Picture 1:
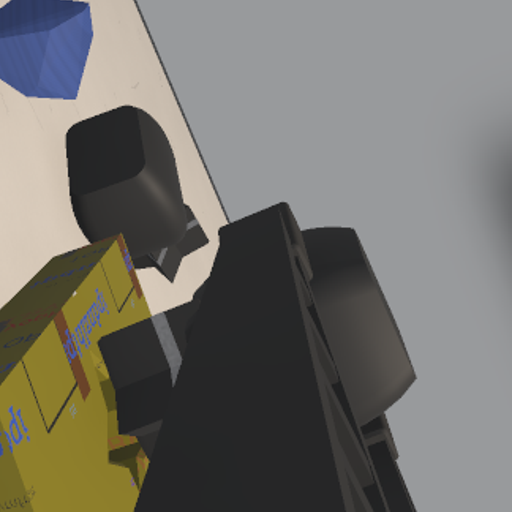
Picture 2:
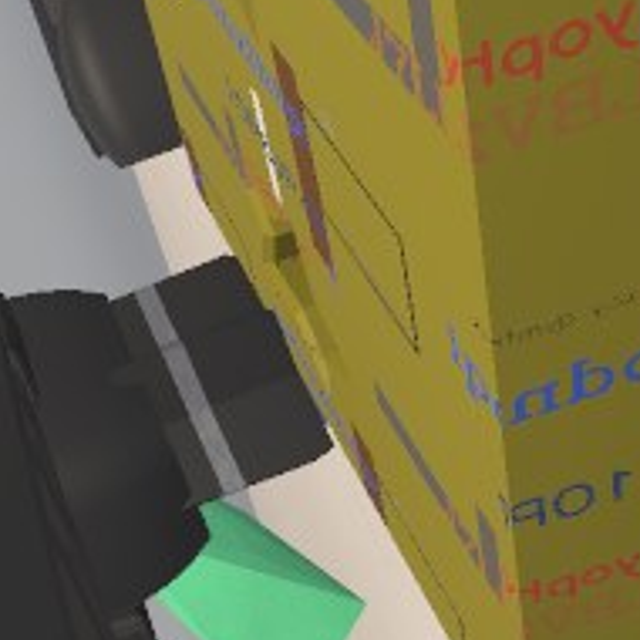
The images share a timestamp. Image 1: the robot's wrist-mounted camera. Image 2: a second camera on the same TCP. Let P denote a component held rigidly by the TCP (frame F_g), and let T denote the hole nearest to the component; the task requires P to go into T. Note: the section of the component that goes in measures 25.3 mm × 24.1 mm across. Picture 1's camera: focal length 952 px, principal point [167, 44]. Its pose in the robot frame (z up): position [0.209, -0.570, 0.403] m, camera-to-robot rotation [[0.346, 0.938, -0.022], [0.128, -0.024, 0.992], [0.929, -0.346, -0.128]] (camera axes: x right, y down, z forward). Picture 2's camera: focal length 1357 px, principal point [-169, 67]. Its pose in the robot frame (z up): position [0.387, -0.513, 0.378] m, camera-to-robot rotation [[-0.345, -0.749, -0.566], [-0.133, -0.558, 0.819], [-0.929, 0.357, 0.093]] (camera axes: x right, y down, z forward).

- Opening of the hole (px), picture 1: [125, 421]
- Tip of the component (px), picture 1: [130, 398]
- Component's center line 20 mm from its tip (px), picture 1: [239, 355]
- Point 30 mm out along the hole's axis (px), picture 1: [288, 369]
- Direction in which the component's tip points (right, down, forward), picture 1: [-0.91, 0.40, 0.13]
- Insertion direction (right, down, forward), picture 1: [-0.93, 0.35, 0.13]
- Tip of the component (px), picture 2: [286, 359]
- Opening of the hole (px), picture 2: [293, 284]
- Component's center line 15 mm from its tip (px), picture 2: [160, 409]
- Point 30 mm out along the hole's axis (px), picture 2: [41, 374]
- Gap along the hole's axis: 0.39 cm
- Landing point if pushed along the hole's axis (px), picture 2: [320, 348]
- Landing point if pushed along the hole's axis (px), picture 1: [109, 405]
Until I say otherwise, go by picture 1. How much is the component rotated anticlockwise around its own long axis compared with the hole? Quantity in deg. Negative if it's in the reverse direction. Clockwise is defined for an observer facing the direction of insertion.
3
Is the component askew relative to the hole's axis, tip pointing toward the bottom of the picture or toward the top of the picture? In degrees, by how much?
Down, 3°
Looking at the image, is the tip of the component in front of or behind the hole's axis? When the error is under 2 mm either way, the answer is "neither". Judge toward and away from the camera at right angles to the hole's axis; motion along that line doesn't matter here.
In front
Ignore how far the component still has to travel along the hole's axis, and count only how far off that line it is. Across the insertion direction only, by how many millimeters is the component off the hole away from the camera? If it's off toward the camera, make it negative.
-6.6 mm
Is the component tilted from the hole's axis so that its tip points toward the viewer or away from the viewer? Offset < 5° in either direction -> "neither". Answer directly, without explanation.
neither
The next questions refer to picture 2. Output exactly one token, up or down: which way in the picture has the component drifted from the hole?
down
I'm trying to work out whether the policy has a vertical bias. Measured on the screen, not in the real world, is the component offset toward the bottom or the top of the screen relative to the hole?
Bottom
